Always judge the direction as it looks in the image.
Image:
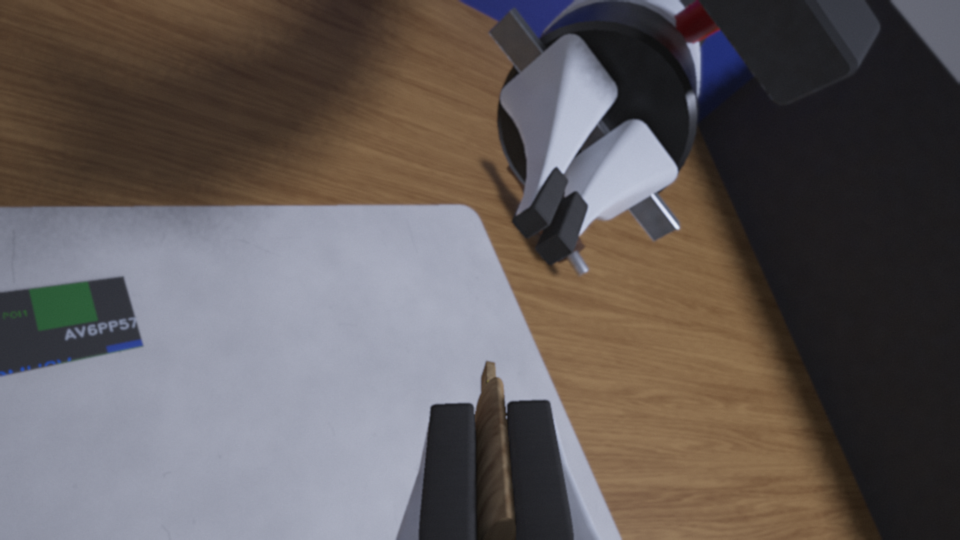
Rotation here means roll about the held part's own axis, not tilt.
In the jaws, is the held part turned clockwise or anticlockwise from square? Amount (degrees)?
17° clockwise
